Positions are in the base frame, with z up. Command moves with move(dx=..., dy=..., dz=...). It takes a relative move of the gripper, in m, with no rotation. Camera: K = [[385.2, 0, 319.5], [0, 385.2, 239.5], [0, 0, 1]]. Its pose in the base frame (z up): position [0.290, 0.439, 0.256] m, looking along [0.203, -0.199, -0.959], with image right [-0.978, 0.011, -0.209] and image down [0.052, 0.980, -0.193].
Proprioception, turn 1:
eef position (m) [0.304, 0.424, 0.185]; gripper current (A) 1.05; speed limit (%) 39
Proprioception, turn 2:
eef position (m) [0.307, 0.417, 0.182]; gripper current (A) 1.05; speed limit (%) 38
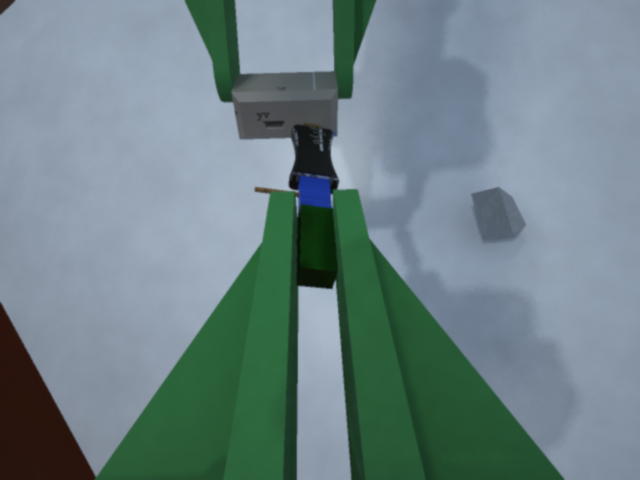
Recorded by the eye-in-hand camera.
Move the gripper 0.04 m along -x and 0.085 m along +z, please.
move(dx=-0.040, dy=0.000, dz=0.085)

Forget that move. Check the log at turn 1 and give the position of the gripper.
[0.304, 0.424, 0.185]
